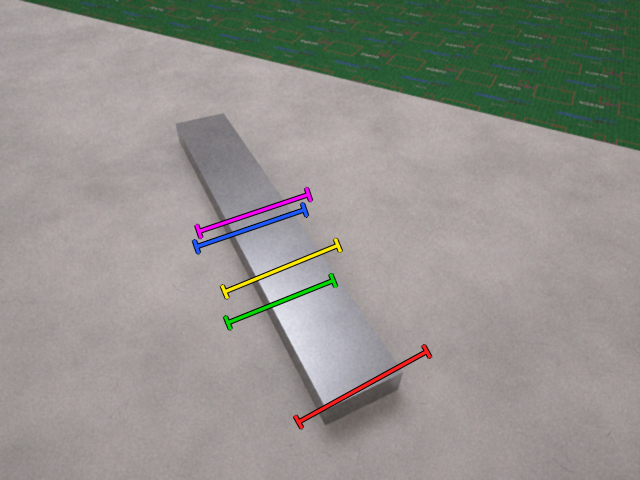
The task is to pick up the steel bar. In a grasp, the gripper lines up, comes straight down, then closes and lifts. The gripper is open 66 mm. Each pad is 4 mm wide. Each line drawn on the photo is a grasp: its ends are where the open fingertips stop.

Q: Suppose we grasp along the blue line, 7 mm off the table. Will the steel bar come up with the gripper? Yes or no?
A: Yes
